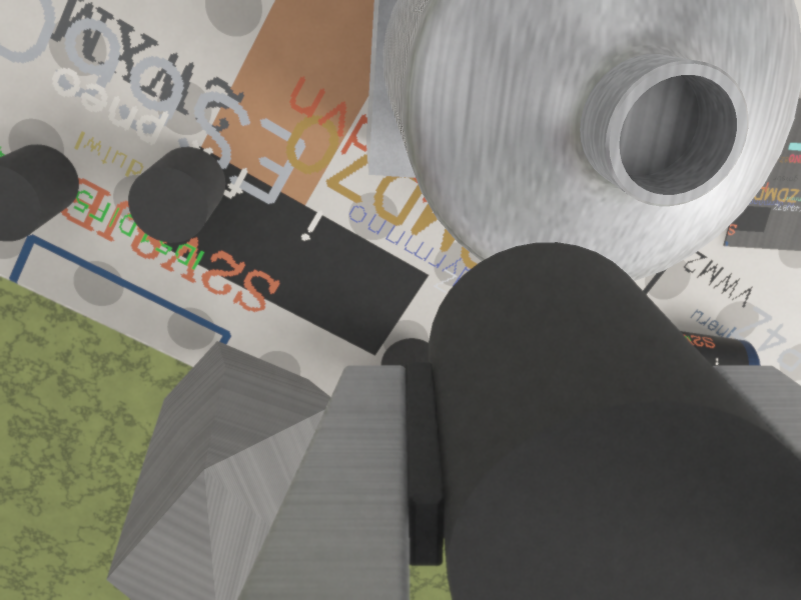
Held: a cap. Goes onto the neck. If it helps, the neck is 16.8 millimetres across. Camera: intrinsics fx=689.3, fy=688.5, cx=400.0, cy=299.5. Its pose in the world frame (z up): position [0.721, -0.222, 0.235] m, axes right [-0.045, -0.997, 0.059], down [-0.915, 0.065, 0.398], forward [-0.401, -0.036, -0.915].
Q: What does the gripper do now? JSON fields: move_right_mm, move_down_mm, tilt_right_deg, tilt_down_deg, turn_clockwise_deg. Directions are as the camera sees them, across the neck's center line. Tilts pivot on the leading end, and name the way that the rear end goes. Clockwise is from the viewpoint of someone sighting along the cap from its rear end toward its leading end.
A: {"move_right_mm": 18.4, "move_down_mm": -18.9, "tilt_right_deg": 3, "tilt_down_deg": 2, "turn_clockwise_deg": 0}

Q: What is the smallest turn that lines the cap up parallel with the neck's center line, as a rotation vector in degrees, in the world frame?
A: [3, -2, 0]

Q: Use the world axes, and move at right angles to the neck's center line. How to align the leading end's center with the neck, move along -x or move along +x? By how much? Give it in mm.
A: 18.1 mm +x

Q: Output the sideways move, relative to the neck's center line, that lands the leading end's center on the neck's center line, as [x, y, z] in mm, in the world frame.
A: [18.1, -19.3, 0.0]
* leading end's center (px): (539, 347)
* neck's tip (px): (678, 136)
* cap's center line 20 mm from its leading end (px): (587, 458)
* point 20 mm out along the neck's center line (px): (774, 177)
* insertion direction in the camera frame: [-0.06, -0.40, 0.92]
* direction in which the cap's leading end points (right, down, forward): [0.00, -0.37, 0.93]
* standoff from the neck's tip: 15.2 mm
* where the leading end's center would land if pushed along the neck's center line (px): (509, 291)
